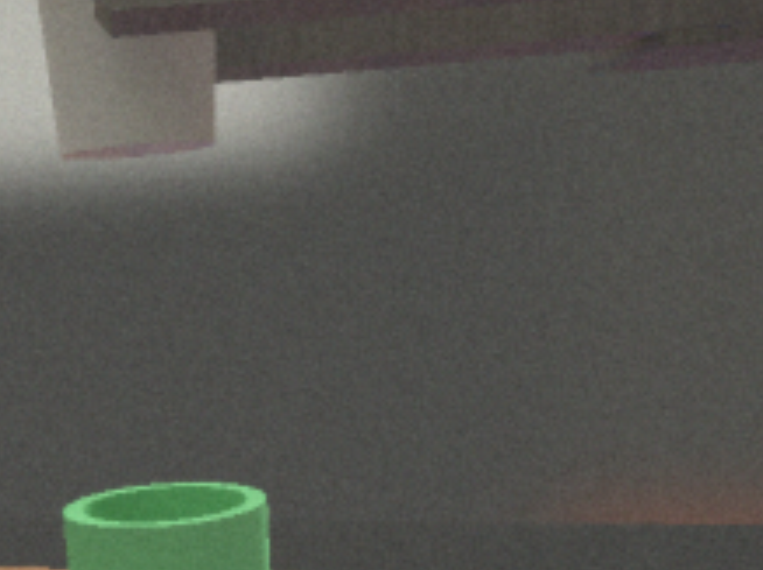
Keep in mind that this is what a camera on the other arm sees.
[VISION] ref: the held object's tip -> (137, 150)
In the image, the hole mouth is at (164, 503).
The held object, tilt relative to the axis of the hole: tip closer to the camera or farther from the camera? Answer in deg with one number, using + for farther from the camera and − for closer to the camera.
0
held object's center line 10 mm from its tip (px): (130, 54)
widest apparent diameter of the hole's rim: 165 px
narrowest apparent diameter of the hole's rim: 34 px
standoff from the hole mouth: 40.0 mm
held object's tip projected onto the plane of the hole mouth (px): (163, 503)
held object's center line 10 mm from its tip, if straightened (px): (130, 54)
